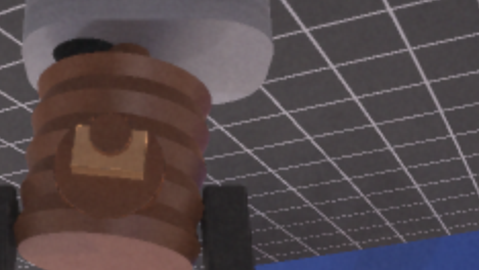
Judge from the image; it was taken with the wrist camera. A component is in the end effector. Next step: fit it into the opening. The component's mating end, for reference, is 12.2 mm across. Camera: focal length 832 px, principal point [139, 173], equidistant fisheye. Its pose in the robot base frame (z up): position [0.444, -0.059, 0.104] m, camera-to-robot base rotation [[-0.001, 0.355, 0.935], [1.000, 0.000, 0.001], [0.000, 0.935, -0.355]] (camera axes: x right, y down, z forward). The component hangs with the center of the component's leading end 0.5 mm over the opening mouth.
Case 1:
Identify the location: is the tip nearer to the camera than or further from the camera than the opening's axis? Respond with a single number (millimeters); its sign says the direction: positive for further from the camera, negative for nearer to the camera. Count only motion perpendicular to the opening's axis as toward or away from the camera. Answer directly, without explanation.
-1.8

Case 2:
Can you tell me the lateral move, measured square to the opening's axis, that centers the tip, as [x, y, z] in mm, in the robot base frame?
[1.4, -7.8, 0.0]

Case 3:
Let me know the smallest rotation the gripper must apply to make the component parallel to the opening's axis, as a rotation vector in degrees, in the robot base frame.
[-6, 2, 0]

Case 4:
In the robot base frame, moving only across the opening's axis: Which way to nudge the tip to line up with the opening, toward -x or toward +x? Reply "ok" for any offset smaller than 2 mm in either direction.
ok

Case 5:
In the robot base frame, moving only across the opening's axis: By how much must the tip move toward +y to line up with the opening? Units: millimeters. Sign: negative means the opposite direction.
-7.8

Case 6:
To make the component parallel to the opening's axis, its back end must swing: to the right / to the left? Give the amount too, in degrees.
6 degrees right

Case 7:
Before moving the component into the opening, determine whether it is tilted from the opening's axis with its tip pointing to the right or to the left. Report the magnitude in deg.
6 degrees right

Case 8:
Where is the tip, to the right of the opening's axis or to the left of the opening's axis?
right

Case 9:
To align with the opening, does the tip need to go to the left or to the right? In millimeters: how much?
7.7 mm left

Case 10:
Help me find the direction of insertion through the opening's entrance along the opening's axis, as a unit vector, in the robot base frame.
[0.00, 0.00, -1.00]
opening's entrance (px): [87, 55]
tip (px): [129, 53]
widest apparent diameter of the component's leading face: 41 px
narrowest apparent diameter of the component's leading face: 21 px
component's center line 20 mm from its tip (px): [117, 154]
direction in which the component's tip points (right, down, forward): [0.10, -0.92, 0.38]
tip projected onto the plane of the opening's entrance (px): [129, 51]
